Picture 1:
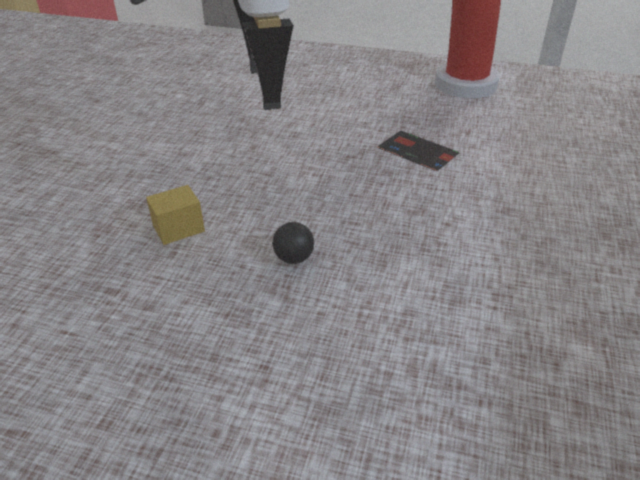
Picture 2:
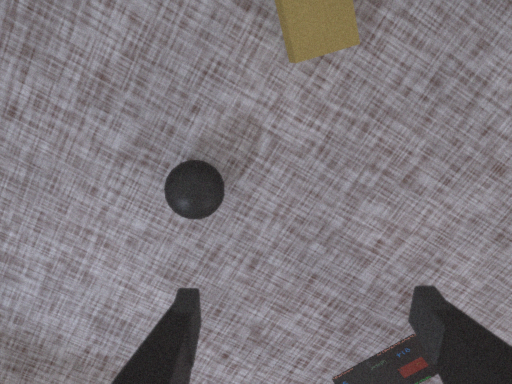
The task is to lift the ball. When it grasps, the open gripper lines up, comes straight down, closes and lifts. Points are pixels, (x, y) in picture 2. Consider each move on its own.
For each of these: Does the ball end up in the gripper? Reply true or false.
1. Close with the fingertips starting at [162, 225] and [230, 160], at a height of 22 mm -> true
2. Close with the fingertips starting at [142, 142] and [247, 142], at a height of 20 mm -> false
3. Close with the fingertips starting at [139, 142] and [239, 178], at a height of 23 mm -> false
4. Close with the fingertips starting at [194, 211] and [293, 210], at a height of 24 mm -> false
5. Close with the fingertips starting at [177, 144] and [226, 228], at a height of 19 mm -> true
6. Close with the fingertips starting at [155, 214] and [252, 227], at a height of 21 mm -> false
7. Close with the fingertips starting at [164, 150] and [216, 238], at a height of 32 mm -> false
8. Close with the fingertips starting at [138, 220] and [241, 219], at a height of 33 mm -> false
